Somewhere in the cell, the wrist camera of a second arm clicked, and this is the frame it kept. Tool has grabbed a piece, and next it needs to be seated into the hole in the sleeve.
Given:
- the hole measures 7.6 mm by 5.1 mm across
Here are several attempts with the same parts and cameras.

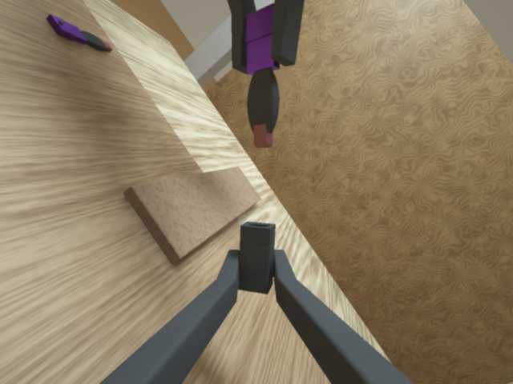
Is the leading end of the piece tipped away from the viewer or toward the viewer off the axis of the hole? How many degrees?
toward, 1 degree
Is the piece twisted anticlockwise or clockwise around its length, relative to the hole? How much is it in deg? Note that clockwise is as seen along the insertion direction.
clockwise, 23 degrees
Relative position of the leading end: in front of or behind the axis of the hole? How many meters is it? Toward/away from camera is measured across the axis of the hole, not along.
behind, 0.0020 m
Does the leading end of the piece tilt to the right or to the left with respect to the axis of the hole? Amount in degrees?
right, 2 degrees
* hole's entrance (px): (258, 224)
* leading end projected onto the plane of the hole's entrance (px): (259, 223)

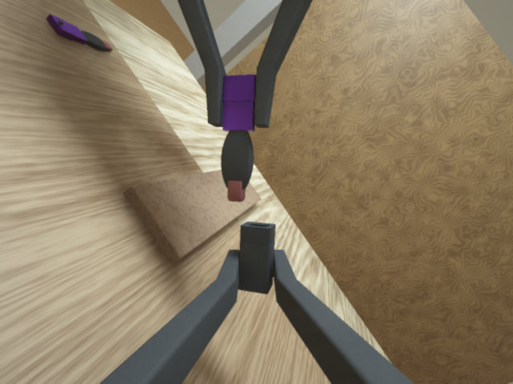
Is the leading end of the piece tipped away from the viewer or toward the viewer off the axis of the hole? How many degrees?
toward, 2 degrees
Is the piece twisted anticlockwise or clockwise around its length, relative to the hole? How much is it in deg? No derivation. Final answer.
0 degrees
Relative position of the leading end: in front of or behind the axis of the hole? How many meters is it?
behind, 0.0068 m
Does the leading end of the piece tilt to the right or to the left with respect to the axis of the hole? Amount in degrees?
0 degrees
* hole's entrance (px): (258, 224)
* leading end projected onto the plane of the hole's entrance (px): (234, 220)
